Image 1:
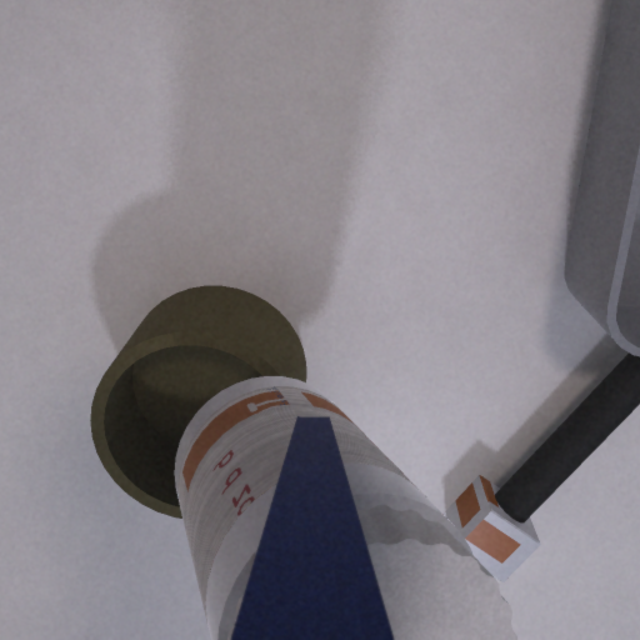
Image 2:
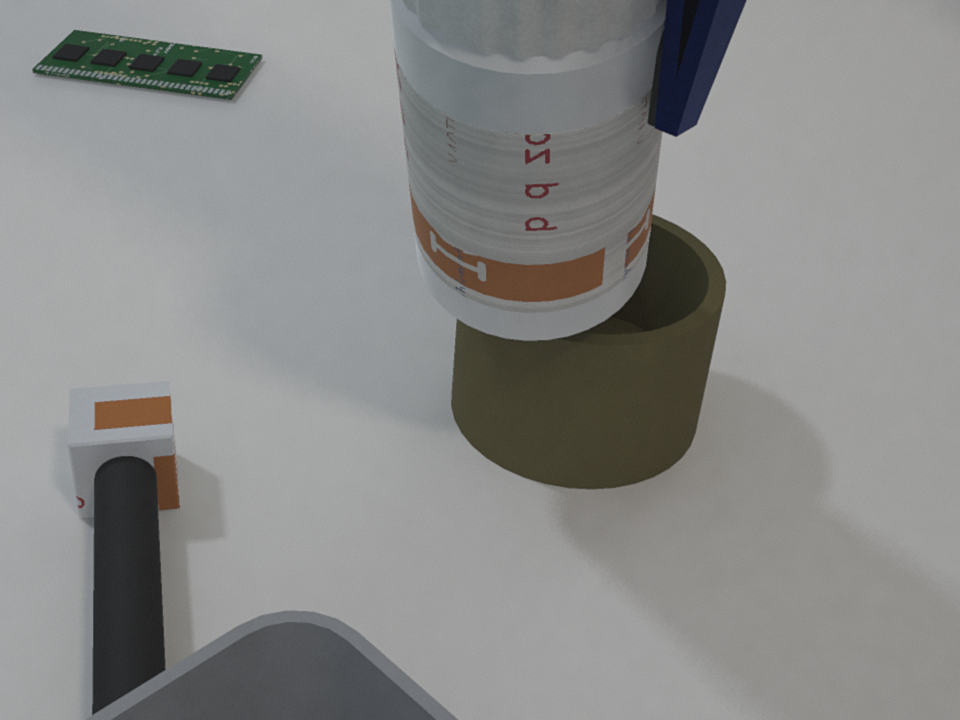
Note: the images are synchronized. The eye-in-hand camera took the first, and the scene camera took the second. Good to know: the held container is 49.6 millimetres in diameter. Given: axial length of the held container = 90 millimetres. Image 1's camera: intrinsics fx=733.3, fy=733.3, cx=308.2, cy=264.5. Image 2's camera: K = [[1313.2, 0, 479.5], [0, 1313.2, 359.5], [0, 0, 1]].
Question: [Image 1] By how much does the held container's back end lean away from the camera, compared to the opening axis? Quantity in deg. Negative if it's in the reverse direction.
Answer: -14
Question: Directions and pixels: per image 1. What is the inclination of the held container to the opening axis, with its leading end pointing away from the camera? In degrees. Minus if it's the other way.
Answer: 14
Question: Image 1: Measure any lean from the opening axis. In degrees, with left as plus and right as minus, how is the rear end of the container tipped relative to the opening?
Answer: -15°
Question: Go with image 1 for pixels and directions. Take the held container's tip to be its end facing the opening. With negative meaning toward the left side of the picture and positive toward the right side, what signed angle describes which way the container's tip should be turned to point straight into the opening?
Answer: +15°
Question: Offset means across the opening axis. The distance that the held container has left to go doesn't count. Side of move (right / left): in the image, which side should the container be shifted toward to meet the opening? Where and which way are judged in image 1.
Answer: Left
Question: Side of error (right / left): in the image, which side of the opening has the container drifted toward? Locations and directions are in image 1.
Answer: Right
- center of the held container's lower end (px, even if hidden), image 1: (264, 461)
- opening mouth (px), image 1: (195, 430)
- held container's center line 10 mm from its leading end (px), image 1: (272, 476)
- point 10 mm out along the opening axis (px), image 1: (188, 448)
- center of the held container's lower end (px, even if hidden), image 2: (531, 251)
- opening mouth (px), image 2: (593, 266)
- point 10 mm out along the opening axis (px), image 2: (598, 229)
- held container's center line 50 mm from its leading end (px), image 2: (532, 83)
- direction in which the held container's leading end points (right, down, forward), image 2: [0.03, 0.56, 0.83]
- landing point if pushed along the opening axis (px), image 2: (526, 298)
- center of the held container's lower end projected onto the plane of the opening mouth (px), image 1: (268, 438)
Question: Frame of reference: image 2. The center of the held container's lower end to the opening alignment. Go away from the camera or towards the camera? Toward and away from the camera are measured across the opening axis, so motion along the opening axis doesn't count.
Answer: away
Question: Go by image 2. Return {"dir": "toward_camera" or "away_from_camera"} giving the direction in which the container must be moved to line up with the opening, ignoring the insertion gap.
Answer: {"dir": "away_from_camera"}
